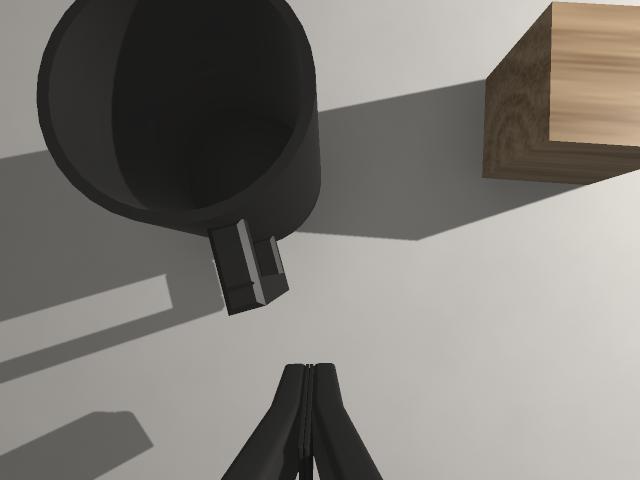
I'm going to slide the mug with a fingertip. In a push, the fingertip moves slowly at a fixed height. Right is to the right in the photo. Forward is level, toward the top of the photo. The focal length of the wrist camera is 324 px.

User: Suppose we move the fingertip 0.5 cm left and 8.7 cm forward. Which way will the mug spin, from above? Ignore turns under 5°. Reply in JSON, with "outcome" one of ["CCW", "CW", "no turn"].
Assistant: {"outcome": "CCW"}
